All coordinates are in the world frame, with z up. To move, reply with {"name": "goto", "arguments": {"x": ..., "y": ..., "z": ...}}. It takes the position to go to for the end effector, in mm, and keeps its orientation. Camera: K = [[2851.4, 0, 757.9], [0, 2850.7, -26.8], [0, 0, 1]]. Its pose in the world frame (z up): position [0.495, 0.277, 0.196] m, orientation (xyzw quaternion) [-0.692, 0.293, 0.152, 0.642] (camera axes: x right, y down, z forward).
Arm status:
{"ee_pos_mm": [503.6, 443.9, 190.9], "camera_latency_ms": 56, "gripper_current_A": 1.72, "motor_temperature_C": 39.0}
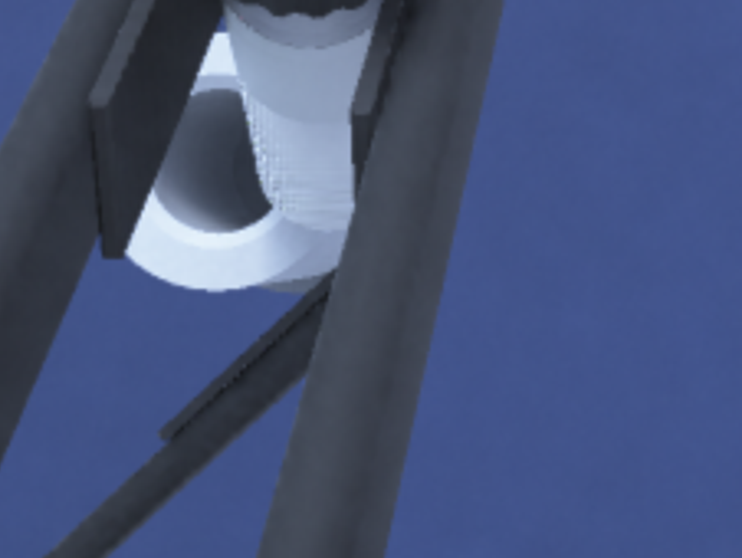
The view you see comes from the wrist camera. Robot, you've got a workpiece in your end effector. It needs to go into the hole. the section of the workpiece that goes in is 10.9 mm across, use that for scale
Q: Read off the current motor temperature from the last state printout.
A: 39.0 C

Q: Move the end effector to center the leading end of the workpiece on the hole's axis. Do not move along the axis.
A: {"name": "goto", "arguments": {"x": 496.7, "y": 445.8, "z": 196.4}}
